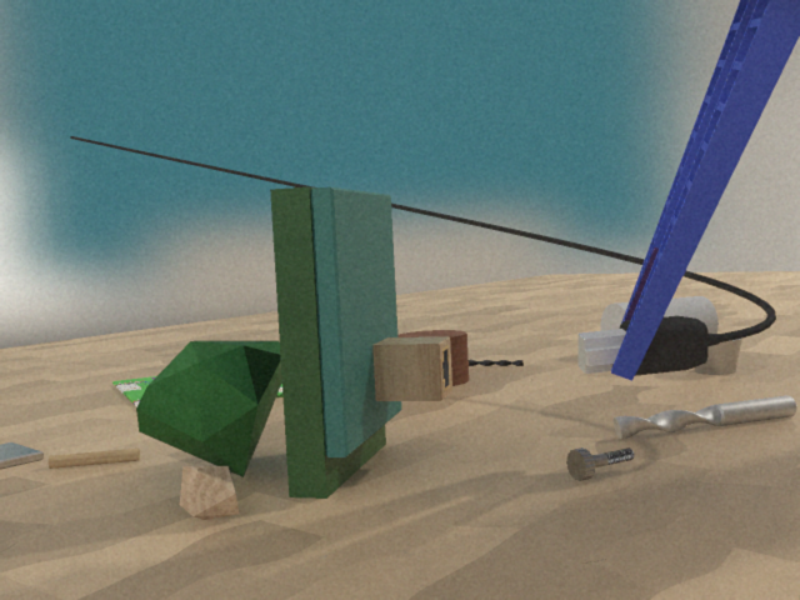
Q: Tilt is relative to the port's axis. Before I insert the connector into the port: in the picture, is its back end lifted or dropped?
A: Lifted
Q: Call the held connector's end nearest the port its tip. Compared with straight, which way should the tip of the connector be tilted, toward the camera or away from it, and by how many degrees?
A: Away from the camera, 21°
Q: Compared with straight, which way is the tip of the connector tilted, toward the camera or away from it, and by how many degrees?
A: Toward the camera, 21°
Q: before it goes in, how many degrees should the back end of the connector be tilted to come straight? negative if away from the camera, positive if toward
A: +21°
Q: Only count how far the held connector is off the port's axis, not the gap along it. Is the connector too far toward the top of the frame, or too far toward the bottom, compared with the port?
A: Too far toward the top
